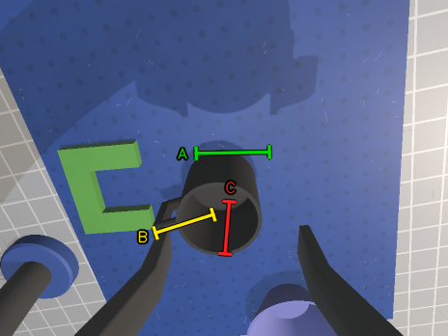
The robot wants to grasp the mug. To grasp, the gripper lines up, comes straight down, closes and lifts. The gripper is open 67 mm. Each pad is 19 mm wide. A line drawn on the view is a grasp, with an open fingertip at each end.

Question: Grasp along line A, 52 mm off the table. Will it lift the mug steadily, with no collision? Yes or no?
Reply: No
